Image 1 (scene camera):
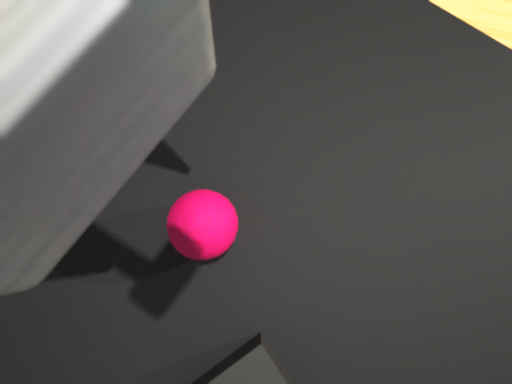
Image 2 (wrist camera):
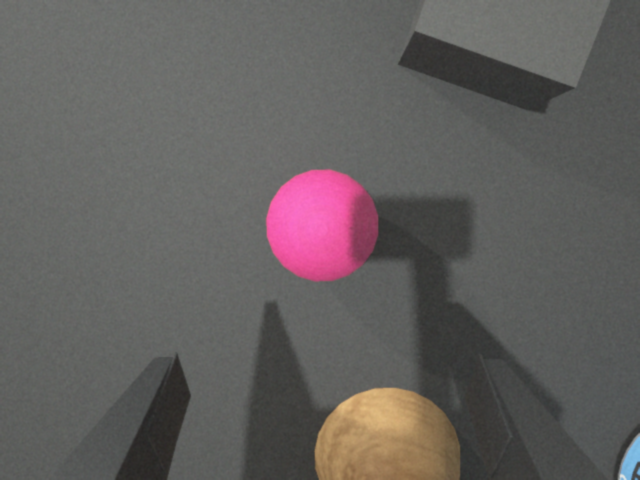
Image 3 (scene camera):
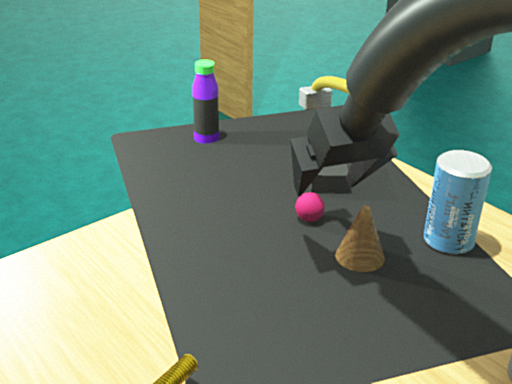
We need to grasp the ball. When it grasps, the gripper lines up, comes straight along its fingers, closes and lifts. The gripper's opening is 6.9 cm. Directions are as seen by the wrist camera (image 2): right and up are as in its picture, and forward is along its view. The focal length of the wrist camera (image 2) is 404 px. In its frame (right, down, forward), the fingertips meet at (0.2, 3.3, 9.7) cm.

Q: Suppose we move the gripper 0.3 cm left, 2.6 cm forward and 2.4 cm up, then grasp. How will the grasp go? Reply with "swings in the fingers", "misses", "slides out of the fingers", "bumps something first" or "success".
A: misses

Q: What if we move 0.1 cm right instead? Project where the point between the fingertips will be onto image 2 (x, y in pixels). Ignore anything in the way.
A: (333, 375)

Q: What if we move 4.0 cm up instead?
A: (327, 211)
